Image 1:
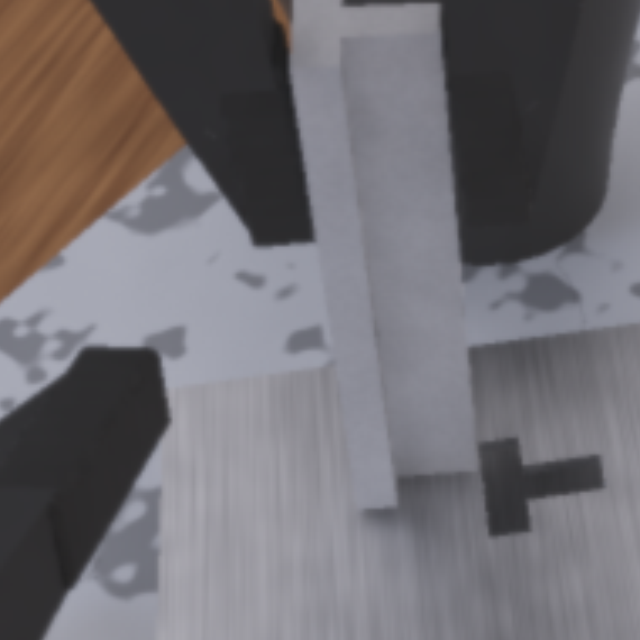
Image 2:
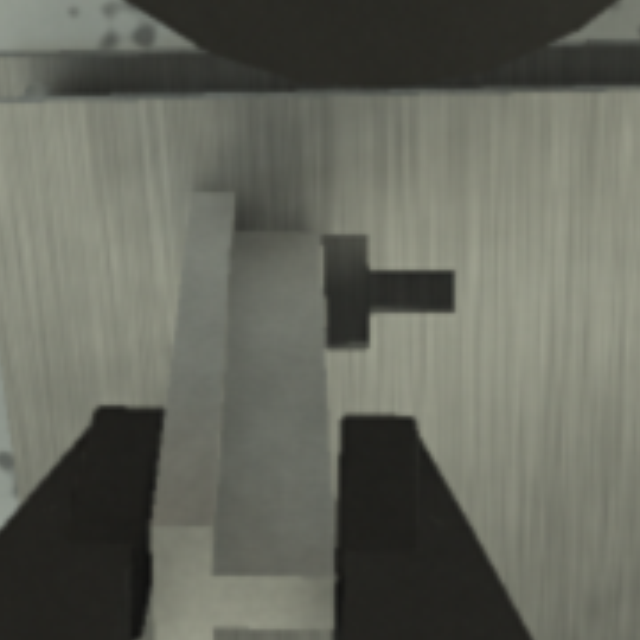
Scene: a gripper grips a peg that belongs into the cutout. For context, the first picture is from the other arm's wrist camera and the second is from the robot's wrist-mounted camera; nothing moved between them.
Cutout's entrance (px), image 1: [543, 480]
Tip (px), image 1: [417, 459]
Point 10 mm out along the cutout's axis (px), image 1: [537, 427]
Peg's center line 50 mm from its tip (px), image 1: [380, 143]
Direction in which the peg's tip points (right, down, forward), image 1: [-0.06, 0.72, 0.69]
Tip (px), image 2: [256, 251]
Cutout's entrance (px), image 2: [389, 292]
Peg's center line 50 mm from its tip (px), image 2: [247, 495]
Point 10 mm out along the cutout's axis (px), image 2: [389, 335]
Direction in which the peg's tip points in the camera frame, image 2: [-0.02, -0.45, 0.89]
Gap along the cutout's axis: 1 mm
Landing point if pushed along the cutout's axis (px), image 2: [256, 249]
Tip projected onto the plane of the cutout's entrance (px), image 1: [417, 462]

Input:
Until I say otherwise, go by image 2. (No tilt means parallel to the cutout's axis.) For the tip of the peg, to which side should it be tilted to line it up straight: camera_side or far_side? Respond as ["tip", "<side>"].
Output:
["tip", "camera_side"]

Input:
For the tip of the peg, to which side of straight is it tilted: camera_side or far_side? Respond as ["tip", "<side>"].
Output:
["tip", "far_side"]

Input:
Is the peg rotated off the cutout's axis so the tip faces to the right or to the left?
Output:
Left

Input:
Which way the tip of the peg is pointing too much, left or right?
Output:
It points too much to the left.

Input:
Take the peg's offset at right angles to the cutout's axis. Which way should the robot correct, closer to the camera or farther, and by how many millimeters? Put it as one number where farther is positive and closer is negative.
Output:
+4 mm

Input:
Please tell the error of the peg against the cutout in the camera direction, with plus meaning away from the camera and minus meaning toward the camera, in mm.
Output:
-4 mm

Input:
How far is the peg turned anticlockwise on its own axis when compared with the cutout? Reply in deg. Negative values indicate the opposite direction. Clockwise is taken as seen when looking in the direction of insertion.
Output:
-3

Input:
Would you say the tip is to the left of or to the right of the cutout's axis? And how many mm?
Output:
Left, 15 mm

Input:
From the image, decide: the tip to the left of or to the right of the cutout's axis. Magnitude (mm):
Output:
Left, 15 mm

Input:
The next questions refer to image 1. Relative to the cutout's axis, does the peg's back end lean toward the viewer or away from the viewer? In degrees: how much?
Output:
Away, 1°

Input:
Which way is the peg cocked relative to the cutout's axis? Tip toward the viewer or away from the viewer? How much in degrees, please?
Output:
Toward, 1°
